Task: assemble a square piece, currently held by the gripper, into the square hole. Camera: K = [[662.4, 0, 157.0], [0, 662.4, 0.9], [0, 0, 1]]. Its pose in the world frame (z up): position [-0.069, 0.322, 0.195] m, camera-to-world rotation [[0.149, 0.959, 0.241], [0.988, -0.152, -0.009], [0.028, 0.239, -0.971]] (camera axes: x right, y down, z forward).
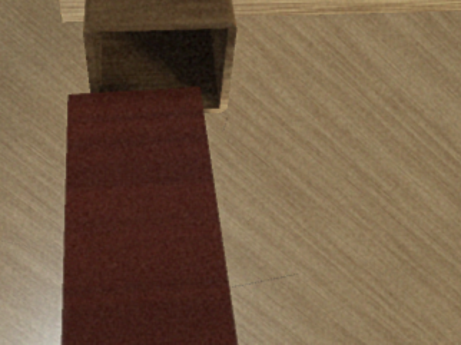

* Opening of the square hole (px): (160, 72)
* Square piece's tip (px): (135, 125)
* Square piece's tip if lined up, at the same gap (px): (161, 95)
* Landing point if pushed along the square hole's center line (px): (135, 103)

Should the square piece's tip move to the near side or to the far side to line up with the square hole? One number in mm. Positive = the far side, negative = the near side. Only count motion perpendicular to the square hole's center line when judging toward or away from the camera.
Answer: -7.8

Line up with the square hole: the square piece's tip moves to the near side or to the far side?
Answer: Near side

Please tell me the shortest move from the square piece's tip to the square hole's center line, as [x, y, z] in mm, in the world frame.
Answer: [-6.1, 4.9, 4.1]

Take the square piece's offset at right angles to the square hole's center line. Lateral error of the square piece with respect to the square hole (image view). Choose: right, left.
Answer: Left

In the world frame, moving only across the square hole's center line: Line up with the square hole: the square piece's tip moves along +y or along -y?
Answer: +y

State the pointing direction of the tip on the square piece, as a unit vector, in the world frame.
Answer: [-0.52, 0.03, -0.85]

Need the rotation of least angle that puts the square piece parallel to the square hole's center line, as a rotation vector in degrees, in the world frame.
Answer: [2, 0, -1]

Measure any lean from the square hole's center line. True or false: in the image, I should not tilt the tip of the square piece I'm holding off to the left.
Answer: True

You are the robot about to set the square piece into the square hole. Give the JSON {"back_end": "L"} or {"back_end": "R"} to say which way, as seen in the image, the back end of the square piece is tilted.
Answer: {"back_end": "R"}
